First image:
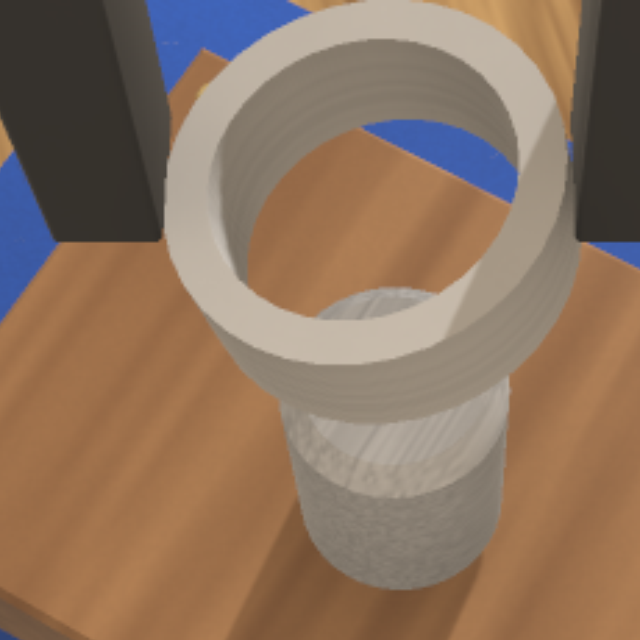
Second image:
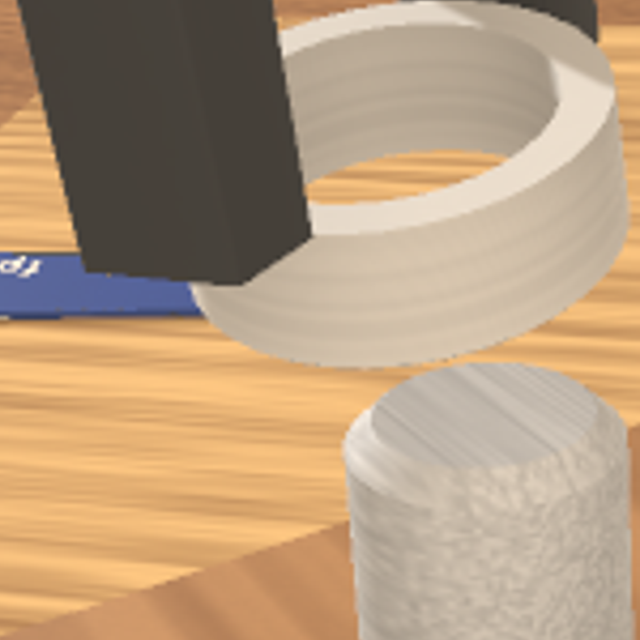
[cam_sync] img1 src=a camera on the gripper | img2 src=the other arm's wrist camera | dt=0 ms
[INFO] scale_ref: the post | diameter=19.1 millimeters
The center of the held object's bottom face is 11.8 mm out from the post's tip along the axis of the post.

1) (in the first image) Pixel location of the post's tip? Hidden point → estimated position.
(393, 379)
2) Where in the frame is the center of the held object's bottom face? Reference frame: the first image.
(390, 248)
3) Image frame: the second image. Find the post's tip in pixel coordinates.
(483, 412)
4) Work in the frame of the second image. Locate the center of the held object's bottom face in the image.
(407, 239)
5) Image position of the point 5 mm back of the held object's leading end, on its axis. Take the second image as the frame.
(396, 174)
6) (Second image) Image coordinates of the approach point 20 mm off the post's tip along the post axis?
(467, 132)
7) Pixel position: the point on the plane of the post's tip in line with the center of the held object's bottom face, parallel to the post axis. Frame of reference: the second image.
(418, 398)
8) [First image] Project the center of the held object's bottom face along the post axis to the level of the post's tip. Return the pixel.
(395, 323)
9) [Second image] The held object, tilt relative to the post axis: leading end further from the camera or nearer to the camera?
further
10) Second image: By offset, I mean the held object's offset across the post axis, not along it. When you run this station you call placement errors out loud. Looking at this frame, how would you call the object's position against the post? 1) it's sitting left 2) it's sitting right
1
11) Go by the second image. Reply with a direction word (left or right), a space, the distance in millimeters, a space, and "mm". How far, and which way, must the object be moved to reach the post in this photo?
right 4 mm
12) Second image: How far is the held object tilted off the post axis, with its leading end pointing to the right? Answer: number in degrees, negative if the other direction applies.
5
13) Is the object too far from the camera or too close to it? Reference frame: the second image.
Too far from the camera, by 3 mm.
